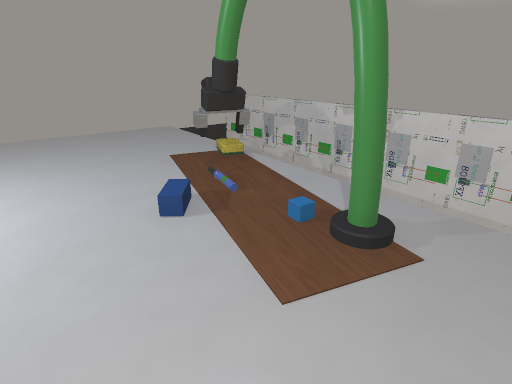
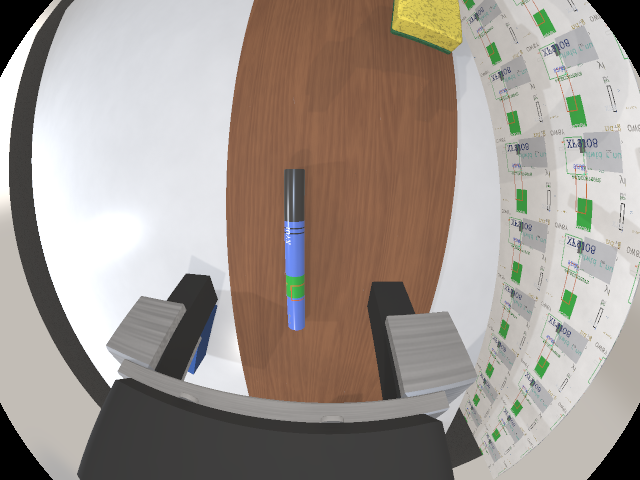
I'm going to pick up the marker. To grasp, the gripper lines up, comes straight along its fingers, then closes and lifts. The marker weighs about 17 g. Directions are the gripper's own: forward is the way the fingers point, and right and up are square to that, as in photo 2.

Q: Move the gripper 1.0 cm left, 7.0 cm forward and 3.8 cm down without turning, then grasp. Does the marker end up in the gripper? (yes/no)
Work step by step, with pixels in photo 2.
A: Open fingertips: [249, 264] and [334, 266]
Their height above the table: 2.2 cm
Way in: clear.
Between the pads: nothing. They close 0.4 cm short of it.
Answer: no
